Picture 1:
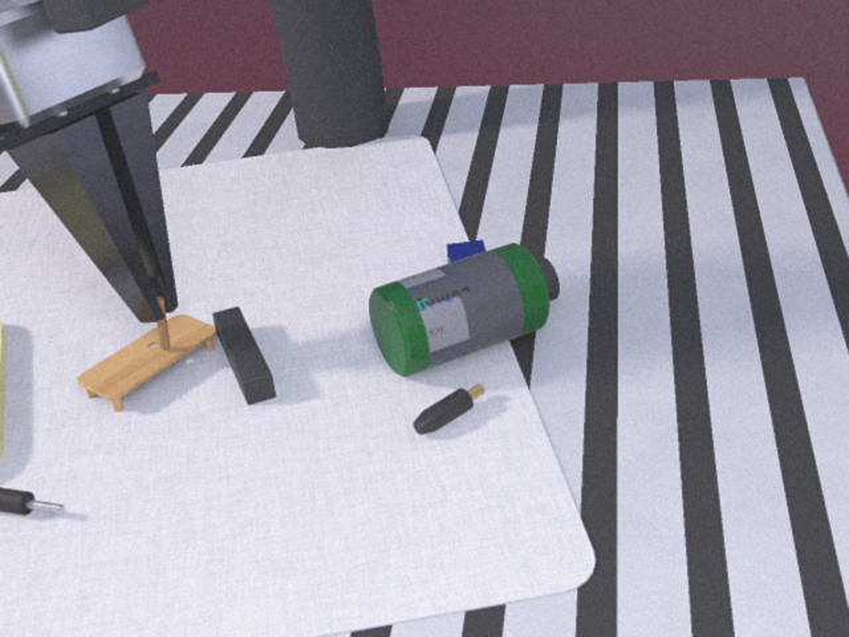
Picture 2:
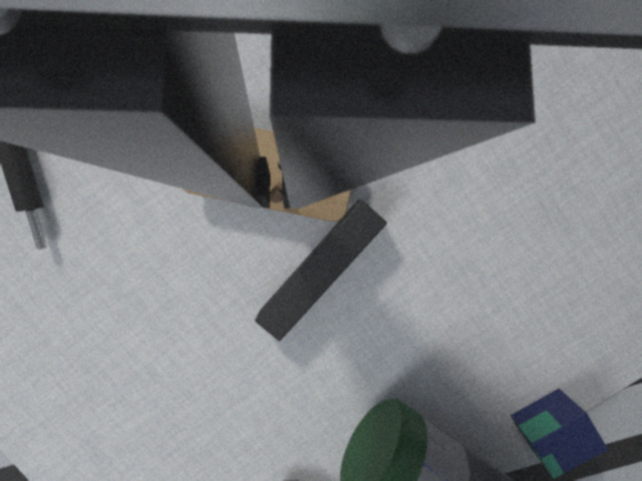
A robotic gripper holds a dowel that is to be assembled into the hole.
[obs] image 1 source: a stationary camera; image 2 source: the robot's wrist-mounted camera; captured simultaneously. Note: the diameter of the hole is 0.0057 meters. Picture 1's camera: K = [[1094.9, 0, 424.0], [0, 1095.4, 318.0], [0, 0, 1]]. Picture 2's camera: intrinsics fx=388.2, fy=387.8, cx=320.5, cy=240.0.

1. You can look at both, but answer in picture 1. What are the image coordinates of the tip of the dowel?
(165, 347)
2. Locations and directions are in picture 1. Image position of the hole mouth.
(153, 344)
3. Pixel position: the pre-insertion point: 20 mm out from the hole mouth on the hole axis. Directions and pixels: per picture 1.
(145, 312)
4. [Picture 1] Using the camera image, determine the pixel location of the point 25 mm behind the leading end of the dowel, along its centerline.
(159, 305)
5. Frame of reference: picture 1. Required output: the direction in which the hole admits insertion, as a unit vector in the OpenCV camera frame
[0.08, 0.83, 0.55]
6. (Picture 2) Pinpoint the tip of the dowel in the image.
(279, 188)
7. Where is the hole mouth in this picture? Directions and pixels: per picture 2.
(284, 164)
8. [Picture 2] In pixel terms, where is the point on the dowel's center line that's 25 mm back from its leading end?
(276, 195)
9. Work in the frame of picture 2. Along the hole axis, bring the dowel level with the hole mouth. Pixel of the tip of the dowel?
(280, 188)
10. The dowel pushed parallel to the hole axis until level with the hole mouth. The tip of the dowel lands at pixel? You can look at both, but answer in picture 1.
(166, 350)
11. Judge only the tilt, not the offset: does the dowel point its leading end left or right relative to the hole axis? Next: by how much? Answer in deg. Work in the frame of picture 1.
Left, 5°
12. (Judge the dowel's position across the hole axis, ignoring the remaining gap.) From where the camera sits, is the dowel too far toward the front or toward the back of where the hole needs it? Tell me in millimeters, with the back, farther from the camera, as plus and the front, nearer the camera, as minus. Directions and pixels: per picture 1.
-8.2 mm
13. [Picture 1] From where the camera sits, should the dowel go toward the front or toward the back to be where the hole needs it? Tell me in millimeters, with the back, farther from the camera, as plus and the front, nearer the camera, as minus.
+8.2 mm
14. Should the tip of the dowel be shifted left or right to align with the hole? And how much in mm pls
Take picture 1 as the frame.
Left, 5.4 mm
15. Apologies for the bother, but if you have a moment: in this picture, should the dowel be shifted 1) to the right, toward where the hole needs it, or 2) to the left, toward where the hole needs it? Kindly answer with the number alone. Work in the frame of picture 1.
2
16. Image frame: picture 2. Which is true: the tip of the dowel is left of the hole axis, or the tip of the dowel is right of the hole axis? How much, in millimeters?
Left, 1.8 mm
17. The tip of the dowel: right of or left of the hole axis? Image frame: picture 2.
Left
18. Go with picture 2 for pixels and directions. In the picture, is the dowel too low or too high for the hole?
It's too low in the picture.
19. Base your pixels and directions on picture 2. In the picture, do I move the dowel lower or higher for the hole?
Move it higher in the picture.
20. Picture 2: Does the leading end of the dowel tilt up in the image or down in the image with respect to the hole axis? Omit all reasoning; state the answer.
Up
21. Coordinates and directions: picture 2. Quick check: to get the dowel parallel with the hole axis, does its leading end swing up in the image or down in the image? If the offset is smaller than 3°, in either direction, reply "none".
Down
